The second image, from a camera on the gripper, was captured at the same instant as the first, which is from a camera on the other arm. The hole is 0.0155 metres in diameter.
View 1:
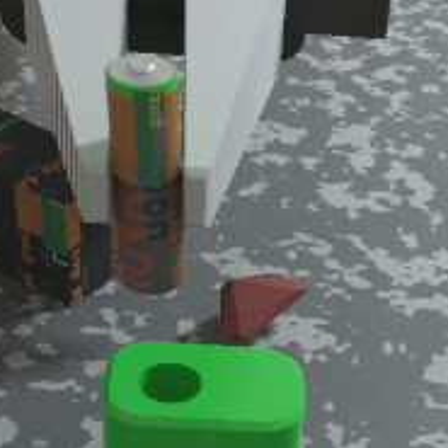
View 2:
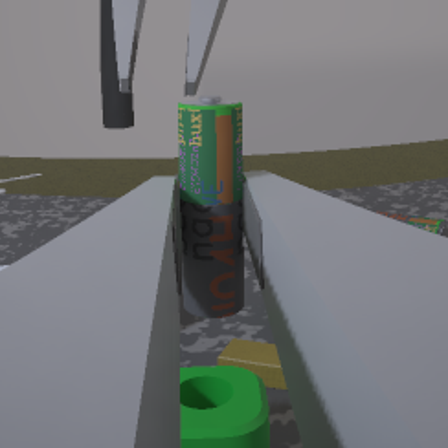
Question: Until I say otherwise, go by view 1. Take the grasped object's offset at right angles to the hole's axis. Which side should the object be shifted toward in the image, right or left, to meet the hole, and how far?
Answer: Right, 4 mm
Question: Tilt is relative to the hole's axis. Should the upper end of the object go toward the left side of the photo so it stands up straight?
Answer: No
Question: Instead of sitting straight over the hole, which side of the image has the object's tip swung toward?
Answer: Right
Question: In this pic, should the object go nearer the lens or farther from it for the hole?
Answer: Nearer
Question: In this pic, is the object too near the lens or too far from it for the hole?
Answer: Too far
